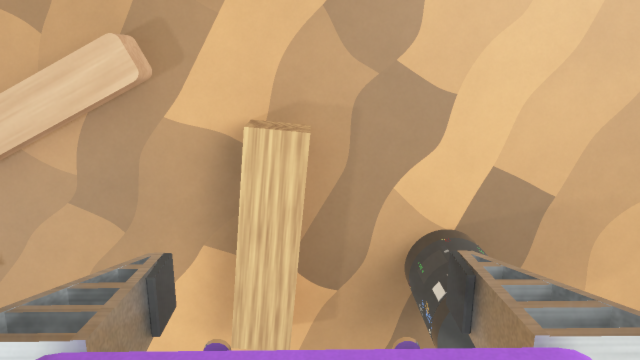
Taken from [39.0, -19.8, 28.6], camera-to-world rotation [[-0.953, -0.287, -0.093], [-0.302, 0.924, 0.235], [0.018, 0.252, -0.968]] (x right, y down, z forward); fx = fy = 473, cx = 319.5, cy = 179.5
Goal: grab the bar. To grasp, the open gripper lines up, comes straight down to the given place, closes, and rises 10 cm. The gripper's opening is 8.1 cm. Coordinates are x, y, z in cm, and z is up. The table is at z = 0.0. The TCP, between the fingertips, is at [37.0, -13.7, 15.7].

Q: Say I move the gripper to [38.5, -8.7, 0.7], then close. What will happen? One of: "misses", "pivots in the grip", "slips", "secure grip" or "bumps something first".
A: secure grip

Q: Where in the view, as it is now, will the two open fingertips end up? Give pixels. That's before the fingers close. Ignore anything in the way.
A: [200, 233] and [329, 233]
